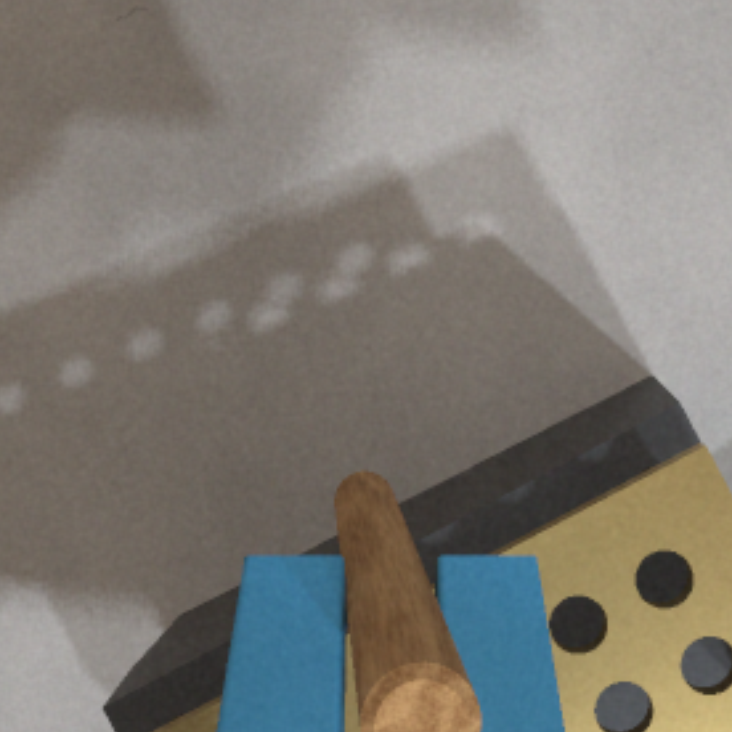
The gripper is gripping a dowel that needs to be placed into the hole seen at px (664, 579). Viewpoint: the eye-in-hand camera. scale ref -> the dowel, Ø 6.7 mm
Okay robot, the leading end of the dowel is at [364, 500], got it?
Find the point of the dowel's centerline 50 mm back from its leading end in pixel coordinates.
[394, 619]

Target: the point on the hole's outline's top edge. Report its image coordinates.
[664, 550]

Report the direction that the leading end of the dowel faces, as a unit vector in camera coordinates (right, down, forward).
[-0.06, -0.01, 1.00]

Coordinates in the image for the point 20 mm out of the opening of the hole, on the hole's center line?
[705, 621]

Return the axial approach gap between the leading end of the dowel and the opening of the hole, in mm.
11.4 mm

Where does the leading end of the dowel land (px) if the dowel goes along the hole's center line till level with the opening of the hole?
[366, 485]

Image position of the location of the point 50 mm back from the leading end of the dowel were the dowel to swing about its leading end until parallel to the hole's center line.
[345, 607]

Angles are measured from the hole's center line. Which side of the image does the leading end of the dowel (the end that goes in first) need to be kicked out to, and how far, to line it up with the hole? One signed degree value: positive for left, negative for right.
-4.1°

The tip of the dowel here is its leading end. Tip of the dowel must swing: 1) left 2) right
2

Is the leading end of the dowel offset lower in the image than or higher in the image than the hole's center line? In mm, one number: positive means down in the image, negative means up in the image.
-11.3

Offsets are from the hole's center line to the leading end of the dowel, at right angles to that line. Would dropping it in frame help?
Yes

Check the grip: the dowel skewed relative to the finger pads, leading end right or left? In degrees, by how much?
Left, 3.7°

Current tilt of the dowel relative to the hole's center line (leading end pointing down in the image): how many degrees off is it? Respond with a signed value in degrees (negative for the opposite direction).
-1.0

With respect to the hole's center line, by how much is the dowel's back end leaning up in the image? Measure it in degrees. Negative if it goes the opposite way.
-1.0

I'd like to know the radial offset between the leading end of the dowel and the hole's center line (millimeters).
37.7 mm
